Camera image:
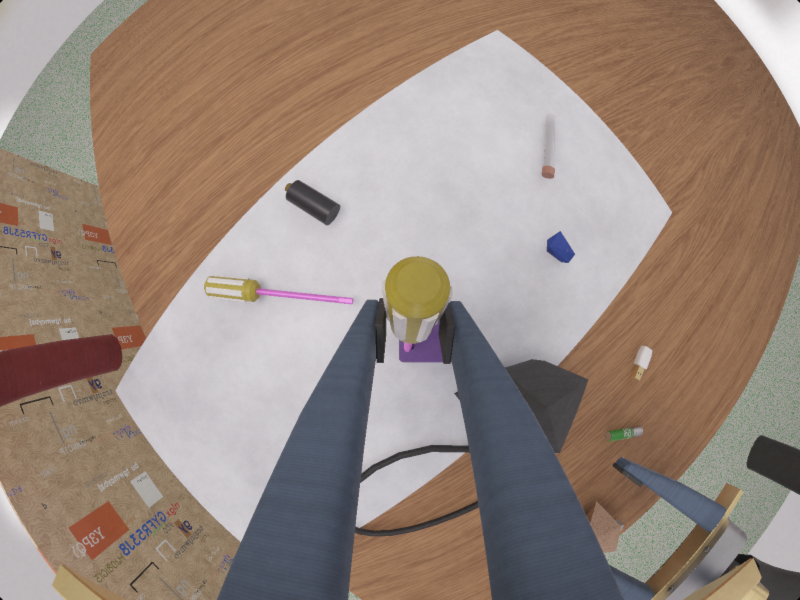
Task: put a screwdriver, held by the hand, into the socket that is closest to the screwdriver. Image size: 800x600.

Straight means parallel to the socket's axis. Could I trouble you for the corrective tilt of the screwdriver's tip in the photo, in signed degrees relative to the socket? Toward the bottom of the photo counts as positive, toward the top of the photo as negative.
-16°
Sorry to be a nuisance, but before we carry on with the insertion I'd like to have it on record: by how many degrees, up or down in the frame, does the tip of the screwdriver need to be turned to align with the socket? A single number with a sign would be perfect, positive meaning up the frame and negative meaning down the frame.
+16°
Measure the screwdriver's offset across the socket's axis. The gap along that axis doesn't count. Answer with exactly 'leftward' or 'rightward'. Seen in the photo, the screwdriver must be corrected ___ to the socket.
rightward
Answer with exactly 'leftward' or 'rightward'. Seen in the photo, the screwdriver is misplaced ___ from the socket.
leftward
